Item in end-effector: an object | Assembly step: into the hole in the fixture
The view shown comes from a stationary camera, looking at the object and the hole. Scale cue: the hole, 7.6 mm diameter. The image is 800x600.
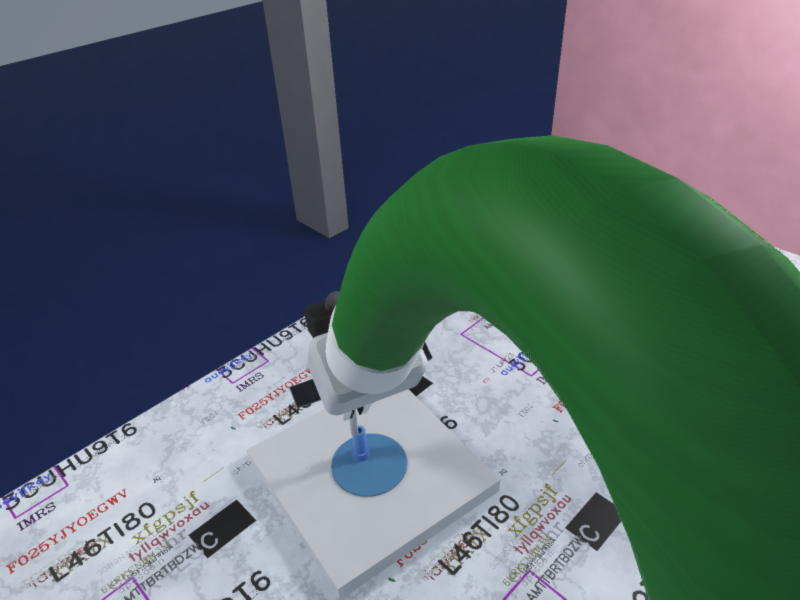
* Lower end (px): (354, 433)
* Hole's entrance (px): (358, 430)
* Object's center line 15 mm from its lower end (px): (353, 423)
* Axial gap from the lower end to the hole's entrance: 1.4 mm
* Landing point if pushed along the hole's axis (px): (354, 434)

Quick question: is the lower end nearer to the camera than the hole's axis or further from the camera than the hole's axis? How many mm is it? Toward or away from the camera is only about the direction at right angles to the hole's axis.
4.6 mm nearer

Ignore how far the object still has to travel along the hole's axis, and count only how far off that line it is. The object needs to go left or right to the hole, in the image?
Right
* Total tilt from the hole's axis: 0°
